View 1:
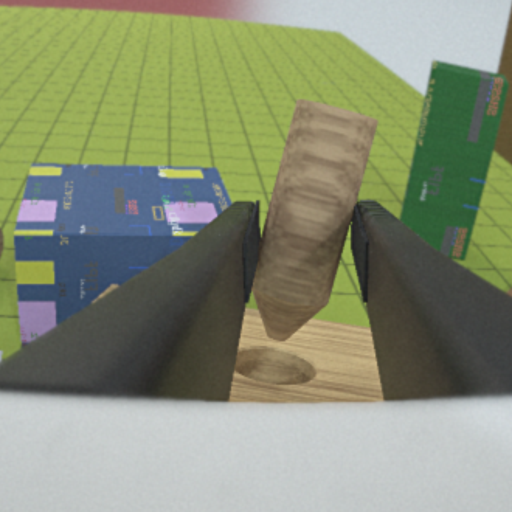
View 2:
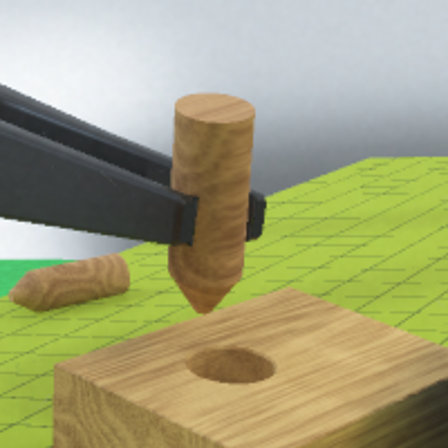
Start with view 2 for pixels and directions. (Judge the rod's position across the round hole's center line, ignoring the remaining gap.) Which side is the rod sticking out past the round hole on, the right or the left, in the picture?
left

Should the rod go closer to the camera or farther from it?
Closer

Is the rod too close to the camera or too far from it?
Too far

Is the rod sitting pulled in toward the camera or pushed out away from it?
Pushed out away from the camera, 7.0 mm.

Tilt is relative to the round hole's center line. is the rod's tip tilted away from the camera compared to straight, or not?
yes
